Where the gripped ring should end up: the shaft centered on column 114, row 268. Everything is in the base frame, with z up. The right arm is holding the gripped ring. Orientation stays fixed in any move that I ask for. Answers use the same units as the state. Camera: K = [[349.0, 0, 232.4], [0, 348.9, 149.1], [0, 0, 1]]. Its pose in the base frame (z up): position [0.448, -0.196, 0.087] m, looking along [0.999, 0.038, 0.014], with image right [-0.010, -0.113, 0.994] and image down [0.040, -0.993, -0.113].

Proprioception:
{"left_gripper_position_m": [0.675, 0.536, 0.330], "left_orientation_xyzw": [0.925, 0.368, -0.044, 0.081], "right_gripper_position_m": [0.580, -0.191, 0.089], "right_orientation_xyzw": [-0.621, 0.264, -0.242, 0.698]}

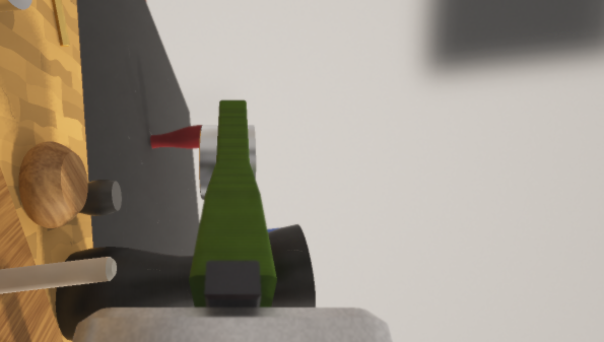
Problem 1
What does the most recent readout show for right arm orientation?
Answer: [-0.621, 0.264, -0.242, 0.698]
